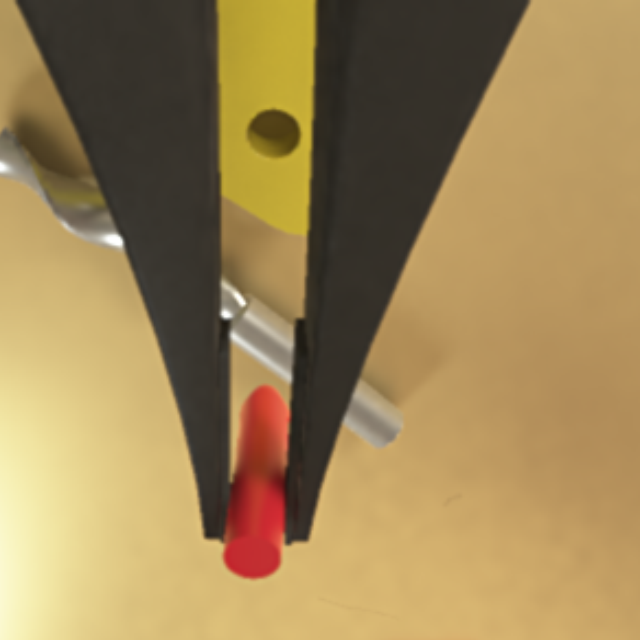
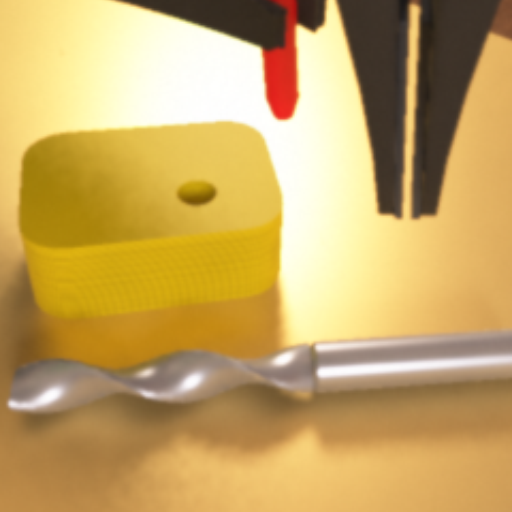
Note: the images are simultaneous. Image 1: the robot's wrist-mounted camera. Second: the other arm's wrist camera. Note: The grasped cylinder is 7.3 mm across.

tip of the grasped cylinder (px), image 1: (265, 397)
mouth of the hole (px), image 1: (273, 134)
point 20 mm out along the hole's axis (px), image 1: (276, 172)
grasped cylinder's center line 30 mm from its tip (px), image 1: (255, 522)
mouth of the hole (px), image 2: (196, 192)
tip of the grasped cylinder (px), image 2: (283, 115)
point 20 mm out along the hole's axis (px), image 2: (194, 127)
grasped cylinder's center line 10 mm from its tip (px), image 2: (280, 72)
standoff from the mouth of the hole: 40 mm
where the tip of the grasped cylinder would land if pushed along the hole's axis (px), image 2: (277, 255)
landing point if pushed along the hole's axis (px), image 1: (263, 278)
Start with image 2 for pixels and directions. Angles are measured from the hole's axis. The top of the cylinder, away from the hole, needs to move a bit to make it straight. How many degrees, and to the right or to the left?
5° to the right
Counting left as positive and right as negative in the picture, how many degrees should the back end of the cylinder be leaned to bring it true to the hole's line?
-5°
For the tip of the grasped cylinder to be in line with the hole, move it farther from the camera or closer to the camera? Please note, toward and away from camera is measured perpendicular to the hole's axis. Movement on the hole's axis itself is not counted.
farther
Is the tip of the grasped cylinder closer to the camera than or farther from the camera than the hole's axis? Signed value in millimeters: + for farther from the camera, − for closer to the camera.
-23
